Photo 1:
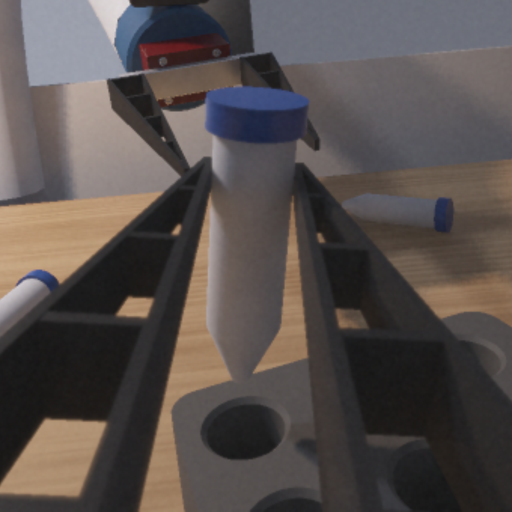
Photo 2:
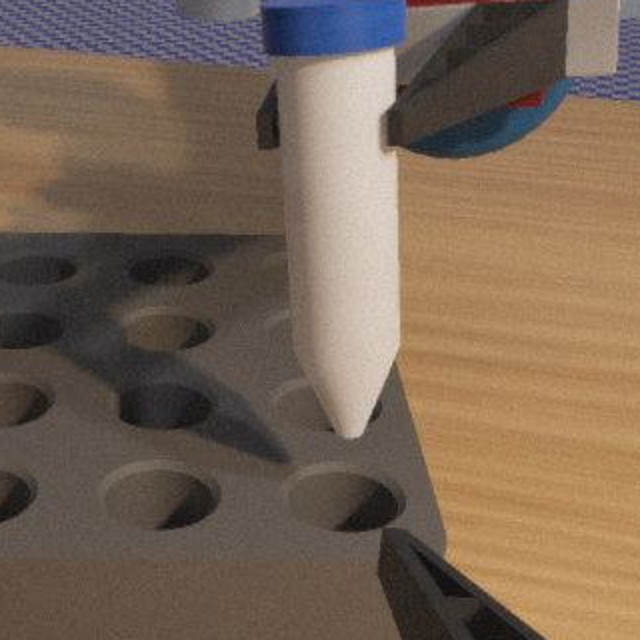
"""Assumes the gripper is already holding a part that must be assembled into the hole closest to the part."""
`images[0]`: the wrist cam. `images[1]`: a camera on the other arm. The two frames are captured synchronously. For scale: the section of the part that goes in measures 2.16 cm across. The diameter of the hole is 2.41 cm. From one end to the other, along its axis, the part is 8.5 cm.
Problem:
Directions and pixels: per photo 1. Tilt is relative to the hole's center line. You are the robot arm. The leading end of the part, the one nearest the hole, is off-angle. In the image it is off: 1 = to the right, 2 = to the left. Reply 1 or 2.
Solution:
2

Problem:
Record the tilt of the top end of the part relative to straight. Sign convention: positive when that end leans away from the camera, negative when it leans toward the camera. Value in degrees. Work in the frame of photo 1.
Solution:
-6°
